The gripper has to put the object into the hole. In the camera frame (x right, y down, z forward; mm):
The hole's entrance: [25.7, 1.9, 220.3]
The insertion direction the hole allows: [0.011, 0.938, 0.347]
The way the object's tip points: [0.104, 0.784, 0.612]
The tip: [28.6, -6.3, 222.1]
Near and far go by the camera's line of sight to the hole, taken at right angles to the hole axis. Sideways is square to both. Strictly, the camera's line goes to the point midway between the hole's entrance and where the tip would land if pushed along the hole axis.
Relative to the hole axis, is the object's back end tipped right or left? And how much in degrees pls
3° left
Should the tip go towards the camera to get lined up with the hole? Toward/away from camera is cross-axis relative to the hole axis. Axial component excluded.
yes
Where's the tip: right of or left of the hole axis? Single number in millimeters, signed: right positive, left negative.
2.4
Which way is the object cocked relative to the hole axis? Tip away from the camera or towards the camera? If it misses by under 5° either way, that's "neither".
away
